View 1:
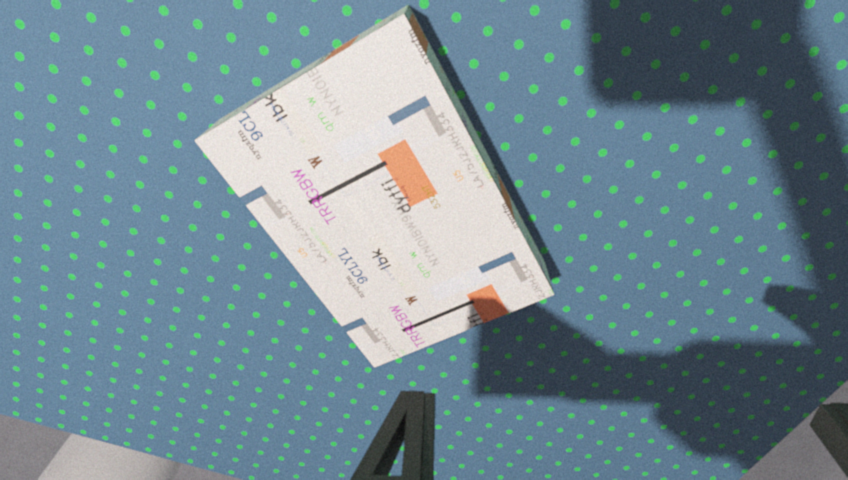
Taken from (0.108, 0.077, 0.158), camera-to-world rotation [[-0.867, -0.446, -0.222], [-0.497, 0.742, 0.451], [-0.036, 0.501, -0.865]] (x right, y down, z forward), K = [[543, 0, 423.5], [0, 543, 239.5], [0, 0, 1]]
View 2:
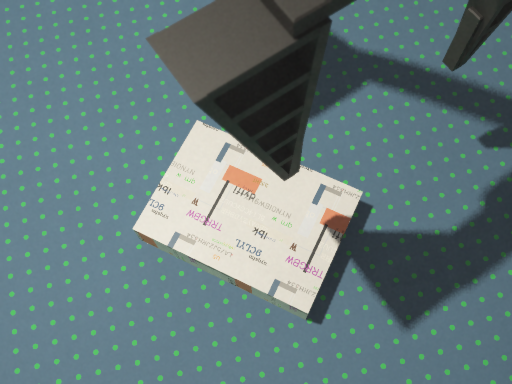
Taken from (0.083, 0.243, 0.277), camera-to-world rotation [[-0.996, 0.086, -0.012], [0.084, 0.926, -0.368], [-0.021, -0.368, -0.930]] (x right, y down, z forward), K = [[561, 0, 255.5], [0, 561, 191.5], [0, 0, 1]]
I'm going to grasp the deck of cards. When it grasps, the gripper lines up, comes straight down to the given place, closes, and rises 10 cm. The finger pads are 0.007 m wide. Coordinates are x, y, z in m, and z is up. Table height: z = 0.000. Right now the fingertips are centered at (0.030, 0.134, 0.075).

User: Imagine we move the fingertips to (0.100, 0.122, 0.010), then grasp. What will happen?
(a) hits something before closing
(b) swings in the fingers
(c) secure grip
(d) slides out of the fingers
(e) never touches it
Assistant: a

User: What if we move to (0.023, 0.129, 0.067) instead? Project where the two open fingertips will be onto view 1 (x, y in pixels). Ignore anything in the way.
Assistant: (471, 373) and (829, 382)

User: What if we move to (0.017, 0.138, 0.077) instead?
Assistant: (478, 441) and (844, 453)

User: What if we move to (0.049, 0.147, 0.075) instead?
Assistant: (330, 406) and (700, 416)

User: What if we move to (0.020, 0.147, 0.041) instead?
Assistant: (445, 350) and (729, 358)

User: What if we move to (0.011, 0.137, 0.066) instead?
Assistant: (499, 410) and (838, 420)

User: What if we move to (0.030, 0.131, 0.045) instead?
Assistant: (443, 307) and (754, 314)
